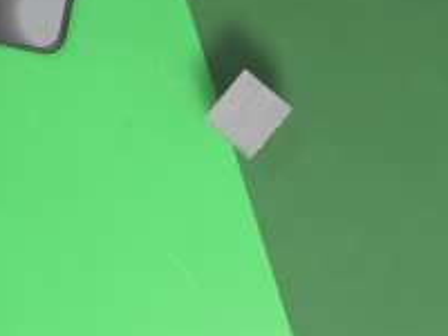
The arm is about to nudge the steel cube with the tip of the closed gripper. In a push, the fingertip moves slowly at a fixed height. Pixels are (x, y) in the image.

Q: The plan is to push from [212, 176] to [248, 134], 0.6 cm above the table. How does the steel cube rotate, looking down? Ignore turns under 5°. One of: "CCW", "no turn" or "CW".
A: CCW
